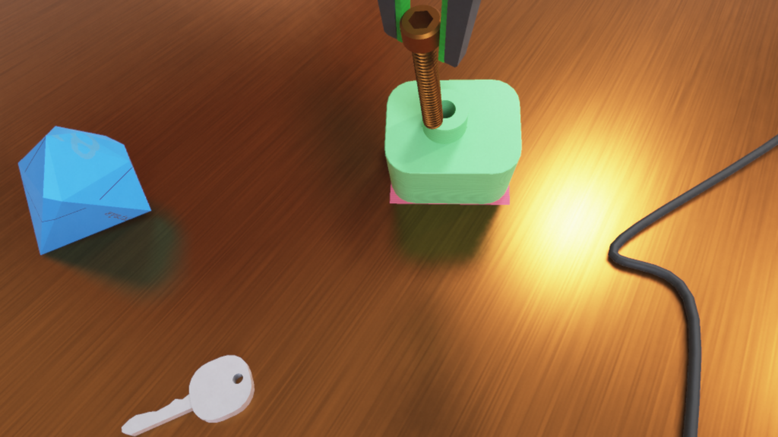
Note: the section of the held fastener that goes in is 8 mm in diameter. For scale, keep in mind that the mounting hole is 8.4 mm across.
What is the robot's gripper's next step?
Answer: Tilt the held fastener's rear end 4° right, pivoting on its tip. Shift the held fastener 5 mm right and 7 mm farther from the camera. Then slide it straight in.

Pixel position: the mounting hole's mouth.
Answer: (445, 109)

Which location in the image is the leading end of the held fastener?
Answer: (433, 120)

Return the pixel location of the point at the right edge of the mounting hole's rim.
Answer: (455, 109)

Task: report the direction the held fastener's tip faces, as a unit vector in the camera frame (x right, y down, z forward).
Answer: [0.16, 0.34, 0.93]

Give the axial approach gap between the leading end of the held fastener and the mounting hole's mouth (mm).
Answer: 4

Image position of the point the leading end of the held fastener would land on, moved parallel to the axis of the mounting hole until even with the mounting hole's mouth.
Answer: (433, 125)
